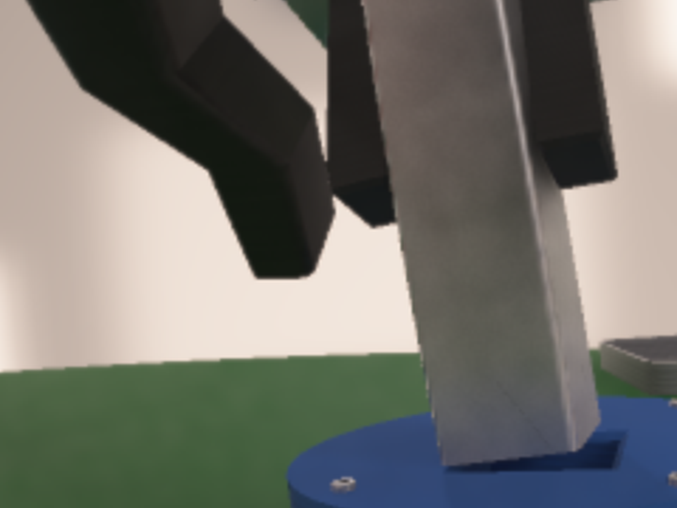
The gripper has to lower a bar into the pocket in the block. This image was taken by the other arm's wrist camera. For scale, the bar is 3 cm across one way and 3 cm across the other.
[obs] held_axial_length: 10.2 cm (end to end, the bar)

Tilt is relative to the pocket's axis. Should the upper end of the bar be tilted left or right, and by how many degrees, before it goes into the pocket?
Right, 6 degrees

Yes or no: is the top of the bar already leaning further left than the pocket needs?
yes

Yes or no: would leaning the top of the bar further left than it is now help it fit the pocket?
no

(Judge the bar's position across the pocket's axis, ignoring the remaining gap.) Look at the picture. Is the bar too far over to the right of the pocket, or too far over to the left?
left
